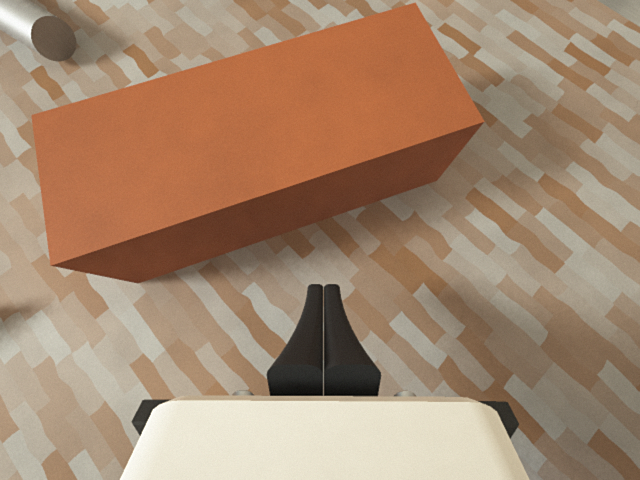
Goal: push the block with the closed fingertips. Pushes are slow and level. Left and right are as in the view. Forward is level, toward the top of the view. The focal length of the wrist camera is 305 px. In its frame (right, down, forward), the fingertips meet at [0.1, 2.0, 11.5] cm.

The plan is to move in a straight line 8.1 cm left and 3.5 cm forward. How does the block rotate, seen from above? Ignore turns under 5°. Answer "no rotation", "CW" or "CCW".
CW

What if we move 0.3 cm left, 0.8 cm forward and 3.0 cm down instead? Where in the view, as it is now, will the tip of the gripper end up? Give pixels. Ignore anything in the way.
[317, 280]
